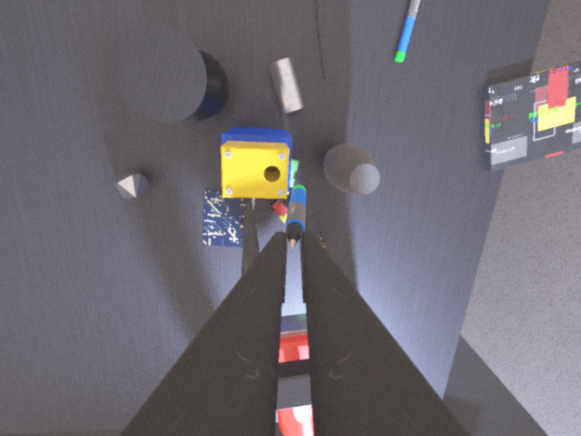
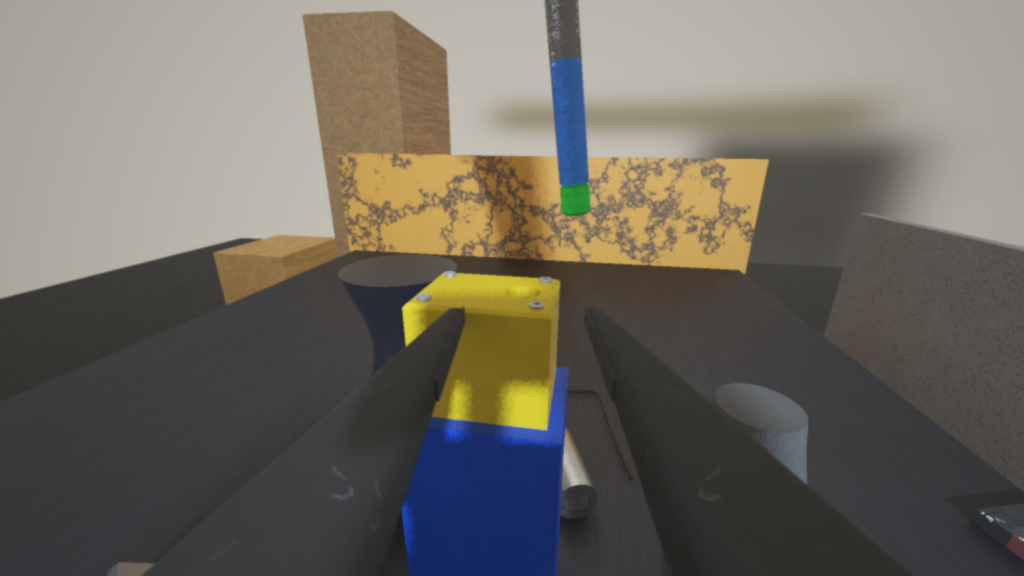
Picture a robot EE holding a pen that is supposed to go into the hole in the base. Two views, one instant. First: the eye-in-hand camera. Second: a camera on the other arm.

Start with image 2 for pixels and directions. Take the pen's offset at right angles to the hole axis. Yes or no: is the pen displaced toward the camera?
Yes

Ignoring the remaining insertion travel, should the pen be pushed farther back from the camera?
Yes.

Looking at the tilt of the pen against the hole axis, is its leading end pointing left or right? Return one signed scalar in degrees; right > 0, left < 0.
7

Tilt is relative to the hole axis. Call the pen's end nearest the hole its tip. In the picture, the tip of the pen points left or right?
right

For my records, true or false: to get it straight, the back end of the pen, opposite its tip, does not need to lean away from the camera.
True

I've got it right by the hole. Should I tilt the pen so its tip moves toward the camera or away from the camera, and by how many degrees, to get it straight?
Tip away from the camera, 2°

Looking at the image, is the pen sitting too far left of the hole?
No

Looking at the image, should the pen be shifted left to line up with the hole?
Yes
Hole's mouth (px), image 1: (272, 173)
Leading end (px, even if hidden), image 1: (298, 191)
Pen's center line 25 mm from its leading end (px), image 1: (297, 200)
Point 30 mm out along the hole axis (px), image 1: (272, 182)
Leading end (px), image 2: (576, 214)
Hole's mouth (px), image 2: (523, 292)
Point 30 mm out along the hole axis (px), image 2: (524, 210)
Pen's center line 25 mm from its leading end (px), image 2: (570, 132)
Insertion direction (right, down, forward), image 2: [-0.01, 0.94, 0.33]
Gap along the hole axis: 30.0 mm
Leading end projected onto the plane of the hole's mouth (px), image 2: (571, 300)
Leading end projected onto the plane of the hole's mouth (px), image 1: (295, 181)

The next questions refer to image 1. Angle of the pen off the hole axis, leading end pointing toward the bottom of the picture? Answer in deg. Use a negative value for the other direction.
1
